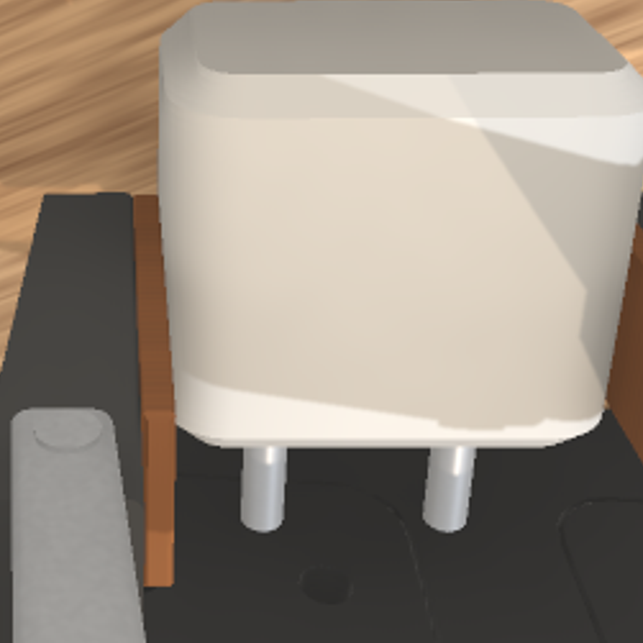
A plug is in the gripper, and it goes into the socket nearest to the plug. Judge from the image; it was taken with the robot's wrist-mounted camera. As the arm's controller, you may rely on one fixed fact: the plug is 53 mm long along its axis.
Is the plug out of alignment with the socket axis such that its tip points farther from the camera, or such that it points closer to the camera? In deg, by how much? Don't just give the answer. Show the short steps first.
If it were straight, the plug would be seen about 50° from end-on
It's seen about 53° from end-on
Its back end leans 53 - 50 = 3° farther from the camera, so its tip points closer to the camera
So: Closer, 3°

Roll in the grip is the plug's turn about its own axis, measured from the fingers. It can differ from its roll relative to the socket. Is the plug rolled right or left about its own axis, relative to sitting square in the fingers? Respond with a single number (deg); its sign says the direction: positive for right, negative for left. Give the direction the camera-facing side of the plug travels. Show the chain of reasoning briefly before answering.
Across its tip, its midline runs from (241, 521) to (464, 521)
Square in the fingers, that would run from (241, 521) to (464, 521)
So it's rolled about 0°
So: 0

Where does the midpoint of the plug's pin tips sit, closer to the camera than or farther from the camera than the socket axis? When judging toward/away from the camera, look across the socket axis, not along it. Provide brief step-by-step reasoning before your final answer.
Tip at (352, 521), socket at (230, 579)
Gap along the axis ≈ 1.0 mm
Pushed straight in, it lands at (351, 529)
Its miss has a component of 74.7 px farther from the camera
Scale that way ≈ 6.68 px/mm
Offset = 74.7 / 6.68 = 11.2 mm
So: Farther

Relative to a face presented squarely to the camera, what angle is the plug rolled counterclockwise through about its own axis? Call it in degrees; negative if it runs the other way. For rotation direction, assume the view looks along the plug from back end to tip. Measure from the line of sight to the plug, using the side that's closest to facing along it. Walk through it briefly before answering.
Across its tip, its midline runs from (241, 521) to (464, 521)
Square to the camera, that would run from (241, 507) to (467, 536)
So it's rolled about 12° counterclockwise
So: 12

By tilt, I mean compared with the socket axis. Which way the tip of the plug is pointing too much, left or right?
It points too much to the right.

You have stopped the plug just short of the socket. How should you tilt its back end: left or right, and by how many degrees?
Right, 5°

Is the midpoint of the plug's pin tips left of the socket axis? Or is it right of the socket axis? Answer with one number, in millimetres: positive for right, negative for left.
11.0

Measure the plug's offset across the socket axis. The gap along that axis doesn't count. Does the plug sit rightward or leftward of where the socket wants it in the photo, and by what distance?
Rightward, 11.0 mm

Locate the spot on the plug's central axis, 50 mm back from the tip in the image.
(393, 66)

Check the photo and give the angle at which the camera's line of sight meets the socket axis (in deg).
47°

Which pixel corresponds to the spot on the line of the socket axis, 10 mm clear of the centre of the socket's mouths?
(242, 502)

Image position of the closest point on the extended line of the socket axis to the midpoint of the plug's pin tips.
(231, 572)

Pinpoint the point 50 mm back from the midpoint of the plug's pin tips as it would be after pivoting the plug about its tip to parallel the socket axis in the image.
(440, 82)
